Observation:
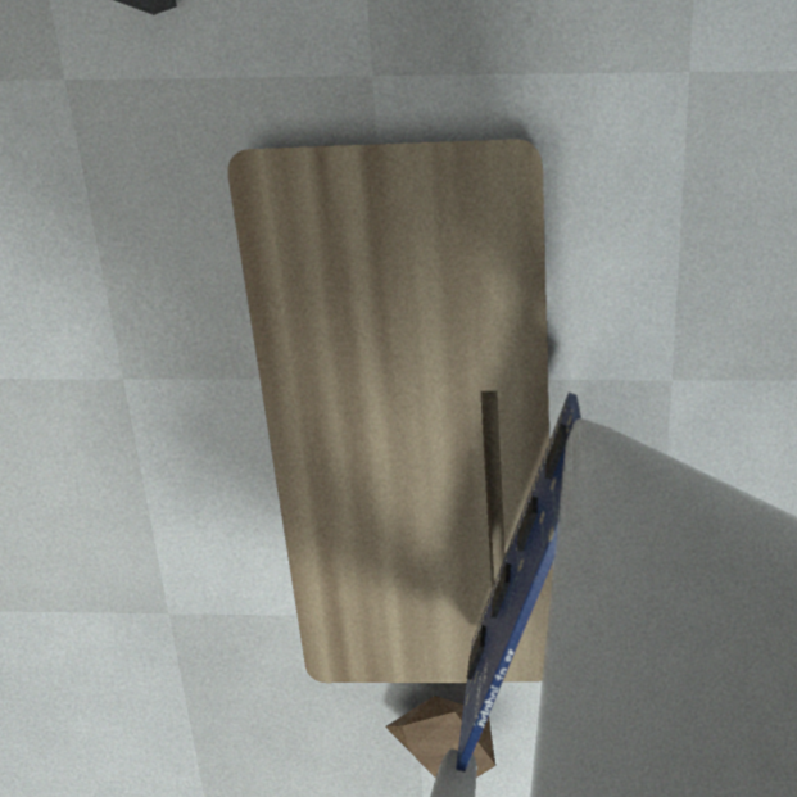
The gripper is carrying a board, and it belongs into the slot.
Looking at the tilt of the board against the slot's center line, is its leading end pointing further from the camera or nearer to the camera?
Nearer
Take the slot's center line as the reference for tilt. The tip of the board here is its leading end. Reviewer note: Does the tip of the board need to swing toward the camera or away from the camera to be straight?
The tip needs to swing 2° away from the camera.
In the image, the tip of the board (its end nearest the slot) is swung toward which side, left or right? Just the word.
left
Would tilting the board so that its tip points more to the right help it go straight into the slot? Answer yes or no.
yes
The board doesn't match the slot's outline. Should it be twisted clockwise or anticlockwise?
anticlockwise
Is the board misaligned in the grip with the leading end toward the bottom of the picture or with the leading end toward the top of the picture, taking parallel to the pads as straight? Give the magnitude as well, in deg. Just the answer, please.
2 deg up
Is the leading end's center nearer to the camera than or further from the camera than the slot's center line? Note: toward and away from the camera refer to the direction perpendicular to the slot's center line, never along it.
Nearer
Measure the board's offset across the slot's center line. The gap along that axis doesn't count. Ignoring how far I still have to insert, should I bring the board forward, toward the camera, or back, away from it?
I should bring it back.
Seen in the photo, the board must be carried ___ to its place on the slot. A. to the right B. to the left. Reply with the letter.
B
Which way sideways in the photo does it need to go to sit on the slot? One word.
left
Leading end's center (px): (520,525)
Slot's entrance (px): (496,531)
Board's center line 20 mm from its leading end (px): (518,588)
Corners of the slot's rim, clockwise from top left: (480,391), (497,390), (510,655), (495,655)
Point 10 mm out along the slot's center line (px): (491,558)
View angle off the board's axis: 30 deg
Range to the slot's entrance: 13.3 cm
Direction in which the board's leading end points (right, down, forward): [0.00, -0.33, 0.94]
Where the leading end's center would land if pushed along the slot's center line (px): (521,515)
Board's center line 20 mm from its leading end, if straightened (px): (515,584)
